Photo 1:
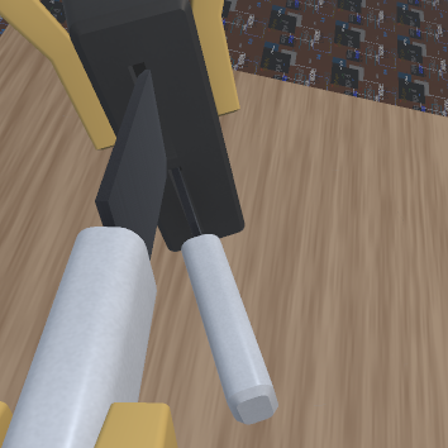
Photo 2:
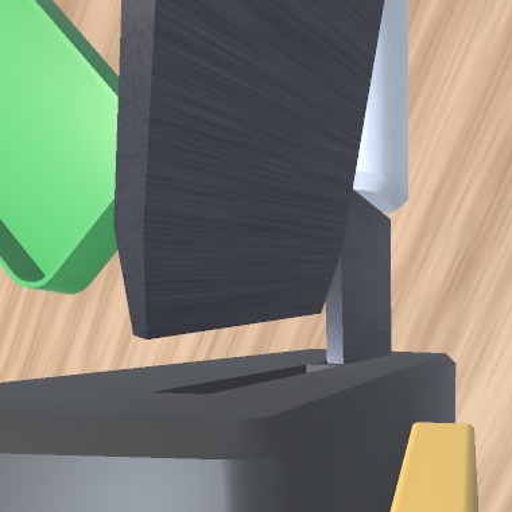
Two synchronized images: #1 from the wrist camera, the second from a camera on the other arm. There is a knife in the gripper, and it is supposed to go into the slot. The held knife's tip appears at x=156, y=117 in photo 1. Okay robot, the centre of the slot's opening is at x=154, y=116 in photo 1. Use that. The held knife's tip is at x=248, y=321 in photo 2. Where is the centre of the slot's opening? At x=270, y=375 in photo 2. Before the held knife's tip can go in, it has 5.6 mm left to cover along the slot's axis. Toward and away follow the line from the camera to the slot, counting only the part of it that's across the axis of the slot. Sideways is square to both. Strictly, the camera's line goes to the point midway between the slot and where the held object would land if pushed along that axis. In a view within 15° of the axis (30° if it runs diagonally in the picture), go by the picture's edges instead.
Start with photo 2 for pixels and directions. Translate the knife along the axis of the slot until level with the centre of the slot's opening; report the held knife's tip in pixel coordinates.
x=251, y=378
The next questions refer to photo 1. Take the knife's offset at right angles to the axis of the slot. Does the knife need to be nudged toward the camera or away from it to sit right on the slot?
Away from it
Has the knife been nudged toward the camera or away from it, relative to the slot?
Toward it
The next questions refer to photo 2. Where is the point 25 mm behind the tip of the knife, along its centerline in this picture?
x=282, y=37
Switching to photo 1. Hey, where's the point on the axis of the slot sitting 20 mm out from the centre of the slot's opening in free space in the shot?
x=168, y=157
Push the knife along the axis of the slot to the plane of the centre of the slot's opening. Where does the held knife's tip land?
x=153, y=106
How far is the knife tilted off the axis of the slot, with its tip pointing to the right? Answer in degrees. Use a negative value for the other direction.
15
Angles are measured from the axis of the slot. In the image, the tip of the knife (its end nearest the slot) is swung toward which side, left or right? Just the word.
right
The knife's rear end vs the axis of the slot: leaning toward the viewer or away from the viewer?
toward
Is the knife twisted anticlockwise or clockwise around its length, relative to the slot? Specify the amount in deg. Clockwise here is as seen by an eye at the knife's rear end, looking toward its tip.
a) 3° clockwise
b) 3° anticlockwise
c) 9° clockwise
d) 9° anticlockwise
c
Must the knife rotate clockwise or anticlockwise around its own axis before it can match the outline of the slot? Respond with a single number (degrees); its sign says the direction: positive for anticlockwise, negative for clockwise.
9
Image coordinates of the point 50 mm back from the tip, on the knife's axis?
x=129, y=223
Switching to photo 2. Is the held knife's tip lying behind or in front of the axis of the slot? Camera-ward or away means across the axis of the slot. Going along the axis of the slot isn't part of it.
in front
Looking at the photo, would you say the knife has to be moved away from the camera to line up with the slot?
Yes
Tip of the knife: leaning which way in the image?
Left
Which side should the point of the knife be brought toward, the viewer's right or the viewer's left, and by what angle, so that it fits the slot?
The viewer's right, 8°
